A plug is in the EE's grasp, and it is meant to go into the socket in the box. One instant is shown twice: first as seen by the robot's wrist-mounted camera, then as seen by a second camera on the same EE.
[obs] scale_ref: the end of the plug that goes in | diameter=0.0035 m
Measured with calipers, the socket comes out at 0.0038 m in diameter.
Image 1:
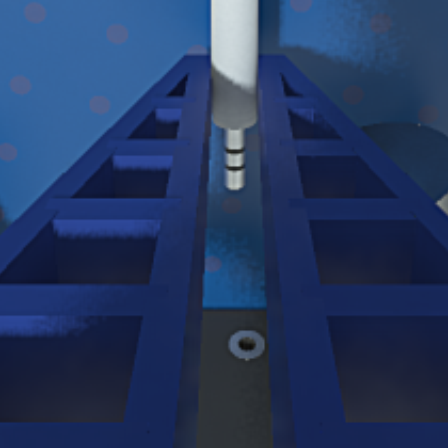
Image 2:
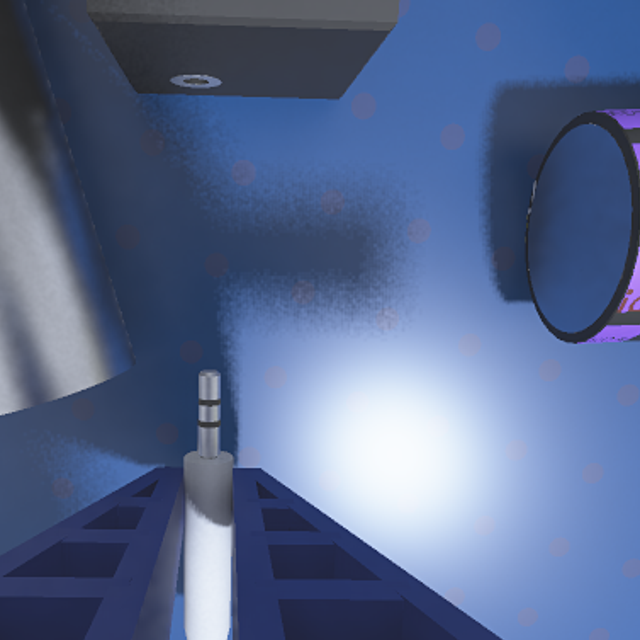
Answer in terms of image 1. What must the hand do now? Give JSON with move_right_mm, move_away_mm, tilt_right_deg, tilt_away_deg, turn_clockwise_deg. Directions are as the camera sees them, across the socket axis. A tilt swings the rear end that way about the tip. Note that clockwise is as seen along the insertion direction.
{"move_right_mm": 2.5, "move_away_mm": 4.7, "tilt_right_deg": 0, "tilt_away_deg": 0, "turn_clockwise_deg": 0}
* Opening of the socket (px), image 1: (246, 344)
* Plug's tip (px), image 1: (234, 185)
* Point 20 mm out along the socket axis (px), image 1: (247, 267)
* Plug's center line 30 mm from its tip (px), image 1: (234, 34)
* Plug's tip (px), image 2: (209, 371)
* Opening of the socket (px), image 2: (196, 81)
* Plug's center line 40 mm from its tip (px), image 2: (207, 602)
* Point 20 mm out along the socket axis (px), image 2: (195, 222)
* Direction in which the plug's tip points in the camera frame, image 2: [0.02, -0.97, -0.24]
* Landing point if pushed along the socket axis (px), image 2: (212, 73)
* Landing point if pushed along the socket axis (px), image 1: (234, 362)

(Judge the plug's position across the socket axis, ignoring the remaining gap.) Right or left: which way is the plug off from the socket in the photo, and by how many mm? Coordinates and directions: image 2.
Right, 2 mm
